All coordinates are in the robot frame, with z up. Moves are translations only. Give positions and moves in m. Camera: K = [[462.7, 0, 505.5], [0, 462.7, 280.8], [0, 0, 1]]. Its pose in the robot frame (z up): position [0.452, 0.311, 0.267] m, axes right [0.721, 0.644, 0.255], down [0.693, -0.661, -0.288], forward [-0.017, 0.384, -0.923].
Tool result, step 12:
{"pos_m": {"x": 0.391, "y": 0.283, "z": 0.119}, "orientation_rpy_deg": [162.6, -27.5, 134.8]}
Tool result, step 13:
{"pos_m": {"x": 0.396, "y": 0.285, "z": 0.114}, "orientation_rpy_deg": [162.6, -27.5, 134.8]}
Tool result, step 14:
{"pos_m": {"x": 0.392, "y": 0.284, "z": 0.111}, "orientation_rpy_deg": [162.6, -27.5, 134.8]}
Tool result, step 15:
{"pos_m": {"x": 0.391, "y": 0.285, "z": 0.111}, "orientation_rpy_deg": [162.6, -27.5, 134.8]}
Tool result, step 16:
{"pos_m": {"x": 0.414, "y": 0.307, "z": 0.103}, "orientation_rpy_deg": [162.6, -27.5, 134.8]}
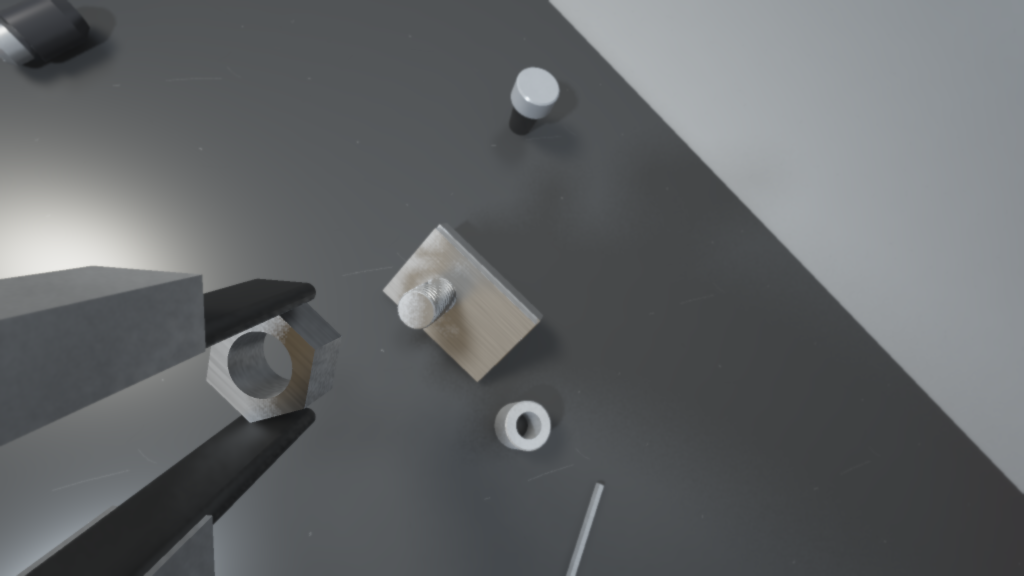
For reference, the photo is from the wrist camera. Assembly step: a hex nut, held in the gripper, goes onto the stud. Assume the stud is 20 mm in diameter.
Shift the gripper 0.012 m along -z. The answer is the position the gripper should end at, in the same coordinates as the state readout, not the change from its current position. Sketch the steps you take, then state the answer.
Now at {"x": 0.414, "y": 0.307, "z": 0.103}
Move by {"x": 0.000, "y": 0.000, "z": -0.012}
x: 0.414 + 0.000 = 0.414
y: 0.307 + 0.000 = 0.307
z: 0.103 - 0.012 = 0.091
So: {"x": 0.414, "y": 0.307, "z": 0.091}
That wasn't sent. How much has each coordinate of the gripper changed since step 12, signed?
{"x": 0.023, "y": 0.024, "z": -0.016}
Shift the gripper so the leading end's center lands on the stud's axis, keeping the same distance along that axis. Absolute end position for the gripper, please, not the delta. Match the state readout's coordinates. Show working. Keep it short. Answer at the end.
Now at {"x": 0.414, "y": 0.307, "z": 0.103}
Move by {"x": 0.013, "y": 0.003, "z": 0.003}
x: 0.414 + 0.013 = 0.427
y: 0.307 + 0.003 = 0.310
z: 0.103 + 0.003 = 0.106
So: {"x": 0.427, "y": 0.310, "z": 0.106}
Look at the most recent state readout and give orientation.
[162.6, -27.5, 134.8]
